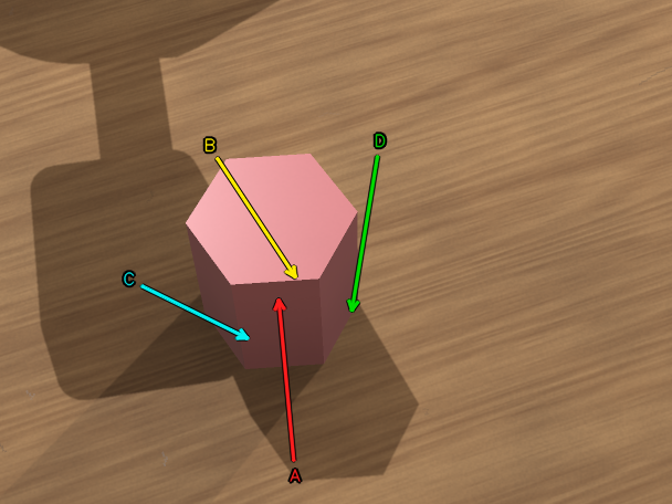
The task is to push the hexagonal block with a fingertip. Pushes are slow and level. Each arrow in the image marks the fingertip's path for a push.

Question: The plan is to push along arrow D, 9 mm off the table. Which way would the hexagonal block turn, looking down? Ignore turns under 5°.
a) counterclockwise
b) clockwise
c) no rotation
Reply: b
